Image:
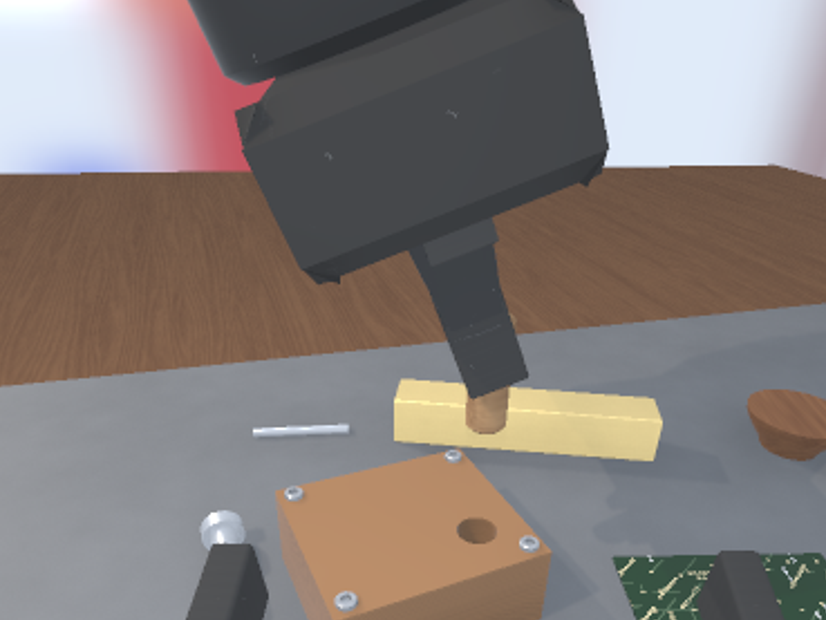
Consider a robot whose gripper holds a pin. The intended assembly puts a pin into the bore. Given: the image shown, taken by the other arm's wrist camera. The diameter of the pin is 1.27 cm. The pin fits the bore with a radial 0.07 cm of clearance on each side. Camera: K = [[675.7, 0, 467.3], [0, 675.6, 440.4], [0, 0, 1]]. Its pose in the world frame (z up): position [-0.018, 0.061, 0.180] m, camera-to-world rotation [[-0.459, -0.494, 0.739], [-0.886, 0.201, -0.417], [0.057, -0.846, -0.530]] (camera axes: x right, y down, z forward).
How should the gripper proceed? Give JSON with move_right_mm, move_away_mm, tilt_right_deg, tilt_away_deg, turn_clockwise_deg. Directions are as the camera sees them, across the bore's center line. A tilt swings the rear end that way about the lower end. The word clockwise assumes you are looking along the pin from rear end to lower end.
{"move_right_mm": 0.1, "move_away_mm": 0.1, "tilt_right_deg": 0, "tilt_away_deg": 0, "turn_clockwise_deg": 0}
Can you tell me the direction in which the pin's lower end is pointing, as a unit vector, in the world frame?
[0.00, 0.00, -1.00]
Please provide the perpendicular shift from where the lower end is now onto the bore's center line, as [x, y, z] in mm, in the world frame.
[0.0, -0.1, 0.0]
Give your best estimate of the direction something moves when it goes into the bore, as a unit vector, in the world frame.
[0.00, 0.00, -1.00]
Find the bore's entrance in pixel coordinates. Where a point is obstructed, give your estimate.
[477, 530]
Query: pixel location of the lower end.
[485, 426]
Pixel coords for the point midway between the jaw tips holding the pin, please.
[490, 367]
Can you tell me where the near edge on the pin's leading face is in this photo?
[484, 434]
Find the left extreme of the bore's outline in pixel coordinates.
[456, 528]
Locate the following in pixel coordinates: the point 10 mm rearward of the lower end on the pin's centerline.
[487, 397]
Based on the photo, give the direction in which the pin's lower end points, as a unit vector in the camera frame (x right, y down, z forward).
[-0.06, 0.85, 0.53]
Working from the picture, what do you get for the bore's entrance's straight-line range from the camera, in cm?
23.3 cm
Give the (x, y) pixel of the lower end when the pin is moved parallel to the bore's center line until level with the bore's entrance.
[476, 530]
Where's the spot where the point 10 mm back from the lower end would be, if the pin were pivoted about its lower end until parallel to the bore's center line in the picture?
[487, 397]
